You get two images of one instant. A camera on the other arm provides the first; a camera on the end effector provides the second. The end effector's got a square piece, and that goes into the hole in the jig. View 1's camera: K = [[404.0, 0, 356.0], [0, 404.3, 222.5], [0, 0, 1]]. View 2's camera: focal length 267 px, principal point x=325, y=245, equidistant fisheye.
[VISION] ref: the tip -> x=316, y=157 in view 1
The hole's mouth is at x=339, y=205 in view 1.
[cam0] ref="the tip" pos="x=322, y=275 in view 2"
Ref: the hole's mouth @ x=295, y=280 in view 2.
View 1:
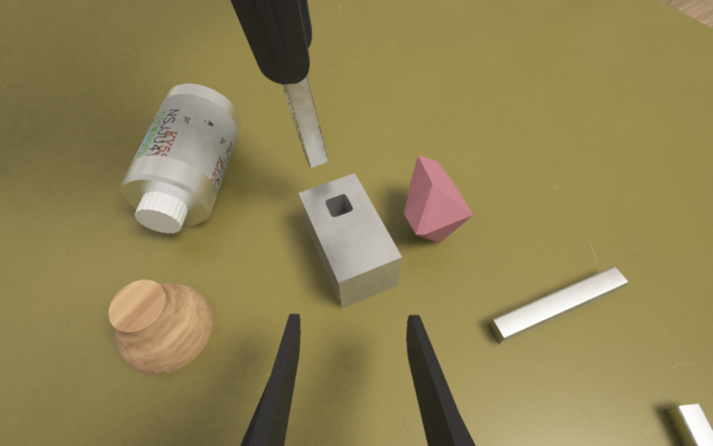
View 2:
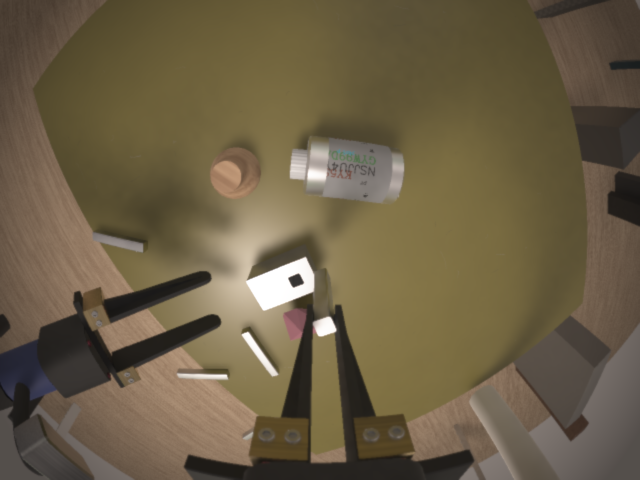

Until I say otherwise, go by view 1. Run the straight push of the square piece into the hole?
Not yet. Tilt the square piece's back end 4.3° to the right and 3.0° further from the camera, pivoting on its tip. Move the square piece 0.88 cm to the right and 2.43 cm nearer to the camera. Then slide it straight in.
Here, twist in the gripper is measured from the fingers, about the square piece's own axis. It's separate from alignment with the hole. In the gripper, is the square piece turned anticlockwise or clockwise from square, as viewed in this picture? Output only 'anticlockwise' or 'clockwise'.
anticlockwise
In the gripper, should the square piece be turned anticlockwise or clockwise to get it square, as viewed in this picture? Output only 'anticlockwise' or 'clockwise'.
clockwise
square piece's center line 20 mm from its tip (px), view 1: x=309, y=132
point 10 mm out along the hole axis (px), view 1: x=337, y=194
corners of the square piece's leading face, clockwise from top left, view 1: x=303, y=153, x=322, y=146, x=329, y=161, x=310, y=168
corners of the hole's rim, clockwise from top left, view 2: x=286, y=277, x=299, y=272, x=305, y=283, x=292, y=288
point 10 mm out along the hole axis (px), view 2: x=295, y=286
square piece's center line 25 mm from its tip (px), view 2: x=322, y=288
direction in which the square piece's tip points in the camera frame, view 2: [-0.03, -0.28, 0.96]
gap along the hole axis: 1.39 cm
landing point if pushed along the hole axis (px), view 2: x=321, y=268
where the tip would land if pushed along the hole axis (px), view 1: x=318, y=173
